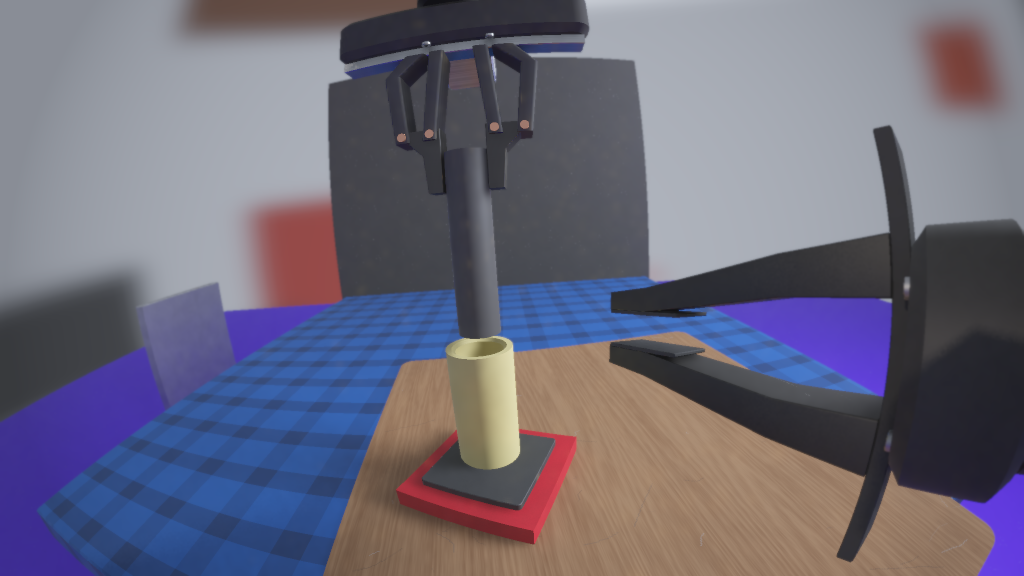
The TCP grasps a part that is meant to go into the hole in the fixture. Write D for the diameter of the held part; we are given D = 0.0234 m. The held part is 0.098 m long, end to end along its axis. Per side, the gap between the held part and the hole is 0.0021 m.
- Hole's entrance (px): (479, 346)
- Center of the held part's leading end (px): (480, 332)
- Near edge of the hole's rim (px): (479, 355)
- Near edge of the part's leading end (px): (480, 338)
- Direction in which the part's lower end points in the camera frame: [0.07, 0.98, 0.19]
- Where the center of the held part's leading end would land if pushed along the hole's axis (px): (481, 346)
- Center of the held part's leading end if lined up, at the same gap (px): (477, 332)
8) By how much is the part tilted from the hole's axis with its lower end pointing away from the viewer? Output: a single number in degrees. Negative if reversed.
0
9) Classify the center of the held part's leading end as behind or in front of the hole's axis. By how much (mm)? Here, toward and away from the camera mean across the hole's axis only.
Behind, 0.2 mm
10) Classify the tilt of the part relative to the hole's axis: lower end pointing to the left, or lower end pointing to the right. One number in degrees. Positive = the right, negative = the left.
0
